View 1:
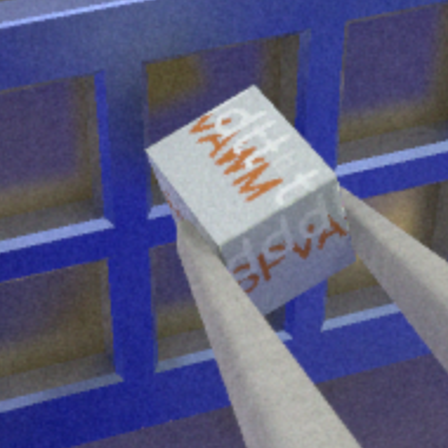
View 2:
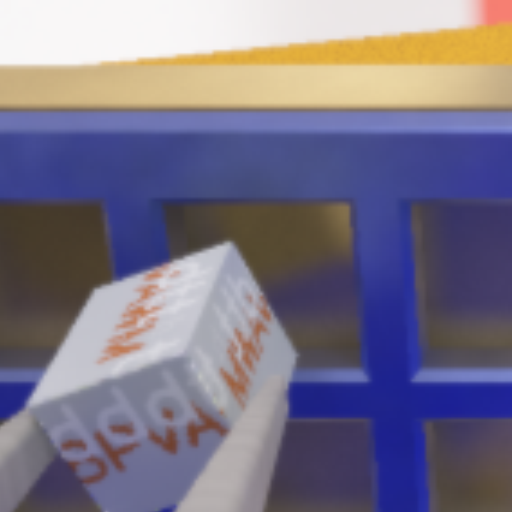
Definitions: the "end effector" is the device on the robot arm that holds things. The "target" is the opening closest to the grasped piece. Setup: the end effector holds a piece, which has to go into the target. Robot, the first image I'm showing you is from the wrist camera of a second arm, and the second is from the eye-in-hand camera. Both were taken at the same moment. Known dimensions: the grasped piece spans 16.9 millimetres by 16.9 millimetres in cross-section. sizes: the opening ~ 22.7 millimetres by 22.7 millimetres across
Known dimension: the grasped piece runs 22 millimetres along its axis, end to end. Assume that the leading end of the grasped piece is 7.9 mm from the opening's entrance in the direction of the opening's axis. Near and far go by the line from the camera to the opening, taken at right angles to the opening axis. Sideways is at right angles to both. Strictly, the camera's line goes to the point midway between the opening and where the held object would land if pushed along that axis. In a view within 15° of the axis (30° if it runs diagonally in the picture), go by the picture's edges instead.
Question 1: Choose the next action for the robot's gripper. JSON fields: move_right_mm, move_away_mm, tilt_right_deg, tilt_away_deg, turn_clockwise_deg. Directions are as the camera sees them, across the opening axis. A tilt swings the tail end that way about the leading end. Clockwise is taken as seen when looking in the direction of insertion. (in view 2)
{"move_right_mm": 3.9, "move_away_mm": -3.1, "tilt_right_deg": -9, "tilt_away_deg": -2, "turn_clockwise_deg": 19}
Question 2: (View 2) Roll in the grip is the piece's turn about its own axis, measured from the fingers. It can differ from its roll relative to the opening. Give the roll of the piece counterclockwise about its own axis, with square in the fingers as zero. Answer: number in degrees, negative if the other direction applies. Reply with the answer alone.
19
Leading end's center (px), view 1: (214, 160)
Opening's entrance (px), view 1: (226, 126)
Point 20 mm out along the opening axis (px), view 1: (282, 196)
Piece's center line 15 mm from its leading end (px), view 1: (266, 223)
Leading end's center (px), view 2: (198, 322)
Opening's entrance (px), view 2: (261, 292)
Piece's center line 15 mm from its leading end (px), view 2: (164, 401)
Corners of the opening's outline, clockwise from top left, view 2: (158, 206), (346, 206), (359, 374), (180, 374)
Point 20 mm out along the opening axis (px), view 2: (203, 373)
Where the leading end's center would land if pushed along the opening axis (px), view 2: (221, 292)
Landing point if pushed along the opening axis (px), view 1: (194, 134)
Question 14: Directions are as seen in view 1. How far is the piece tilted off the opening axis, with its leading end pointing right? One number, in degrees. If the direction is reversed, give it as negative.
-1
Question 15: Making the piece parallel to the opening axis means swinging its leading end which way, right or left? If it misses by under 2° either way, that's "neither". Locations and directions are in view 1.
neither
